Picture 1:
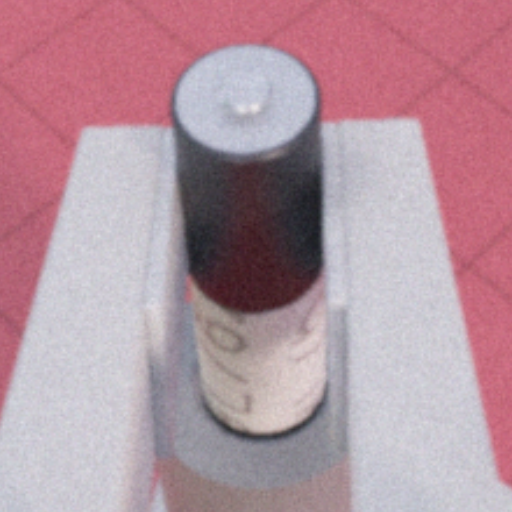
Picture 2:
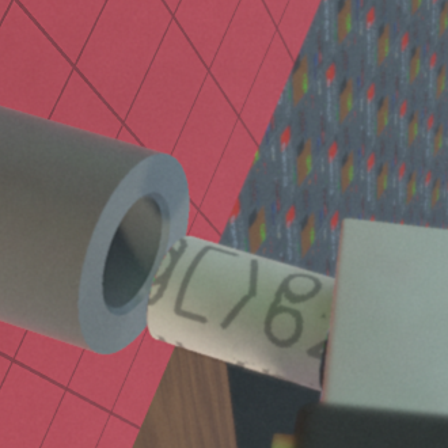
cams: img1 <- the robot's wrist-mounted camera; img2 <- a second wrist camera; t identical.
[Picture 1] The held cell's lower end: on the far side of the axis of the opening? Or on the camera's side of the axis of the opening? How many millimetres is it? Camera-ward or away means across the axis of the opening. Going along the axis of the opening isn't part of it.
Camera's side, 4.5 mm
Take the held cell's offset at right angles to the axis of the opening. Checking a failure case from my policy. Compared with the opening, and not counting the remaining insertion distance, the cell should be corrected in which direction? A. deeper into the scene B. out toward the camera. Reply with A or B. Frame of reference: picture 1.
A
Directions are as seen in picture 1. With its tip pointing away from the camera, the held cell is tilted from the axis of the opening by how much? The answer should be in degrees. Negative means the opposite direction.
-1
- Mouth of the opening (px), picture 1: [263, 377]
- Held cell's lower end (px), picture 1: [263, 377]
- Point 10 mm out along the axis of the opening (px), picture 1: [261, 333]
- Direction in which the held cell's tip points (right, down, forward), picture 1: [0.00, 0.70, 0.71]
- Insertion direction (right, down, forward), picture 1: [0.00, 0.69, 0.72]
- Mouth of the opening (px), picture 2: [137, 253]
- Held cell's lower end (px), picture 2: [172, 286]
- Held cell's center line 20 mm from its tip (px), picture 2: [310, 328]
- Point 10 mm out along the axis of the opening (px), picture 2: [202, 274]
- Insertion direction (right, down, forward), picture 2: [-0.94, -0.26, 0.21]
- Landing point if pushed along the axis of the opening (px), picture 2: [119, 270]
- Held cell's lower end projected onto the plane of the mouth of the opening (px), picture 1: [266, 411]
